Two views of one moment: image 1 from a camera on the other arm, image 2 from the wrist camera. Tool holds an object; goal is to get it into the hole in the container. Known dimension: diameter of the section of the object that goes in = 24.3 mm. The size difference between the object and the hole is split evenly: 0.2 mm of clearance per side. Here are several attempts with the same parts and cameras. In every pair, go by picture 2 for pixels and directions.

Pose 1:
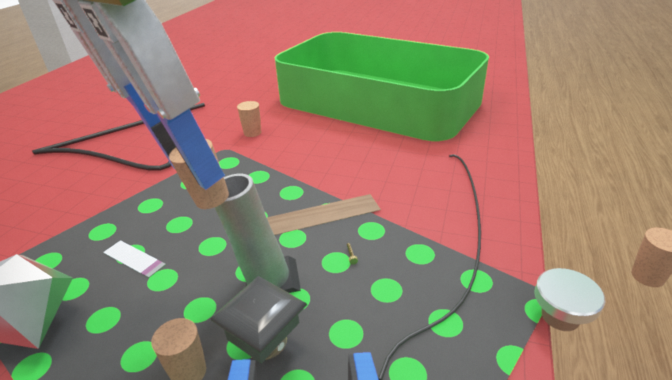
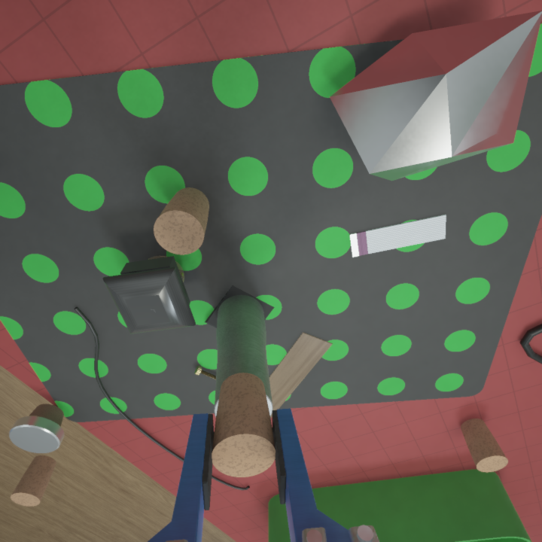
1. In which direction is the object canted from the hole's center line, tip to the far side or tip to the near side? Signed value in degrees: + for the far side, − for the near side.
0

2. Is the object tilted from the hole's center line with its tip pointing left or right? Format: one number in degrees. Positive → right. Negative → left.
0

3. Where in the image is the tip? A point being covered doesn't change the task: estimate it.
(242, 389)

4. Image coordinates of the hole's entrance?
(243, 410)

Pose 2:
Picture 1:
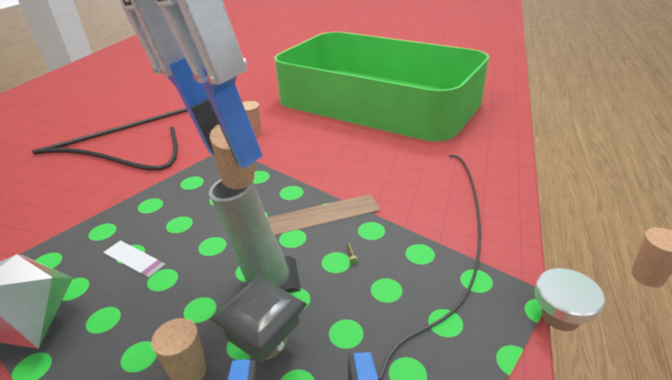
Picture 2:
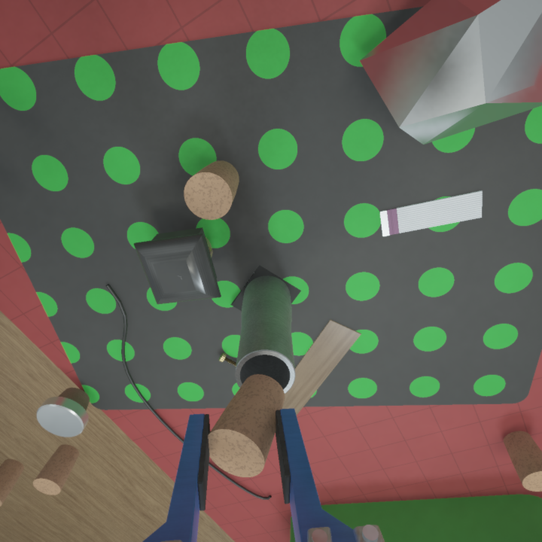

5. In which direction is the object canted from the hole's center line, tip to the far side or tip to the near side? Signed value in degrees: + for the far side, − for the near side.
-3

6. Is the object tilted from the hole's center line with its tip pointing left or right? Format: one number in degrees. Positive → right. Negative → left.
18

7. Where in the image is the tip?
(263, 392)

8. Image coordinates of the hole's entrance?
(265, 375)
